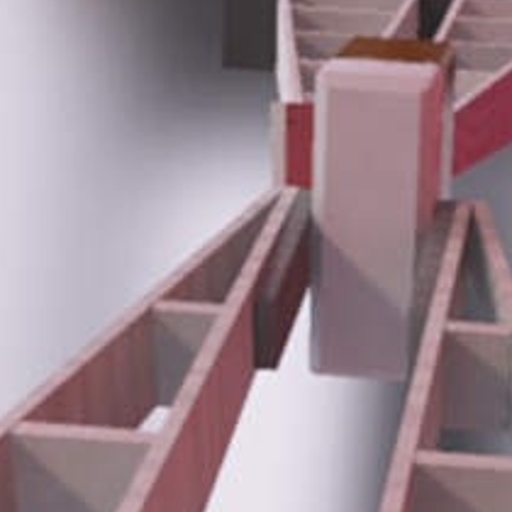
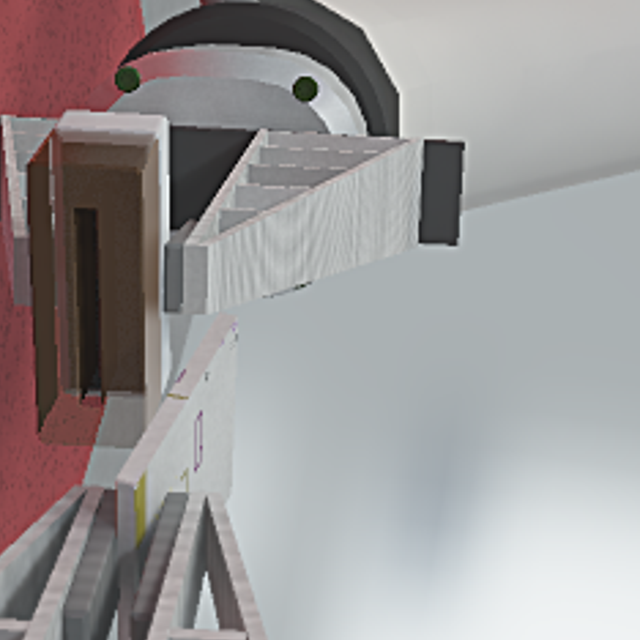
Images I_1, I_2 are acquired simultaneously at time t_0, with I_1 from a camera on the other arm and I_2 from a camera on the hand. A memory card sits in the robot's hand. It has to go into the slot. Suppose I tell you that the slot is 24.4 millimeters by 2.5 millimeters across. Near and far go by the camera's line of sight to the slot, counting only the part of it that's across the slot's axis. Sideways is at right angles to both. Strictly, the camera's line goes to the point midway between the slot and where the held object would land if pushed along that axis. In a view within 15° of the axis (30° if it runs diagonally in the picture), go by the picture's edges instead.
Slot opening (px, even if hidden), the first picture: [398, 177]
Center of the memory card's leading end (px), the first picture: [277, 193]
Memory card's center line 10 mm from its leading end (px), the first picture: [306, 187]
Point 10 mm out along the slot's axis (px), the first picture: [408, 157]
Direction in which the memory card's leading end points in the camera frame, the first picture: [-0.23, 0.06, -0.97]
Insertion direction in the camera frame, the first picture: [-0.04, 0.24, -0.97]
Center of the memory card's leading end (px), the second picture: [226, 404]
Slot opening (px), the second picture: [87, 311]
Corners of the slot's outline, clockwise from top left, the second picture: [73, 210], [95, 211], [100, 408], [80, 407]
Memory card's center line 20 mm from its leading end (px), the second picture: [167, 508]
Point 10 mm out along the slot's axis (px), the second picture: [71, 344]
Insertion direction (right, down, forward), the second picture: [0.01, -0.44, 0.90]
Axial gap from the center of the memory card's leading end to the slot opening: 10.2 mm
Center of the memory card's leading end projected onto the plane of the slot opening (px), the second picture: [235, 369]
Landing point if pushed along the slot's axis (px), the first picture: [260, 215]

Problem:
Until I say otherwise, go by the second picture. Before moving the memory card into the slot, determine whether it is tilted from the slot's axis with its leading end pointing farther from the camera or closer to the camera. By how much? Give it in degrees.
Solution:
13 degrees closer

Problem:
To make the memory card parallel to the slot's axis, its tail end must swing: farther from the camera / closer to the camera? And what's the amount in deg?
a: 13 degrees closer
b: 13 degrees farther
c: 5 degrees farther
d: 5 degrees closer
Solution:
a

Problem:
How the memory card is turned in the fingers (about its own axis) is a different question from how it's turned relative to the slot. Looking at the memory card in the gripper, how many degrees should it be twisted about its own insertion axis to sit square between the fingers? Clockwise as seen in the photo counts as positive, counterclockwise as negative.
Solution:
-2°

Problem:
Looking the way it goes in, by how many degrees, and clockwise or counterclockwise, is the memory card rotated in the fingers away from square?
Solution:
It's rotated 2° clockwise away from square.

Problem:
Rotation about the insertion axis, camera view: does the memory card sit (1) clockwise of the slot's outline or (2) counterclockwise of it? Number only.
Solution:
1

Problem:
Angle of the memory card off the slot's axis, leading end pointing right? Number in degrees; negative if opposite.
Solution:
8

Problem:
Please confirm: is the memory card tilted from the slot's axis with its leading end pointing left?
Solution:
No

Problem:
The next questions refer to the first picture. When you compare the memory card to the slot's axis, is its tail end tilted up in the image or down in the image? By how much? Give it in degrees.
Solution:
10 degrees down
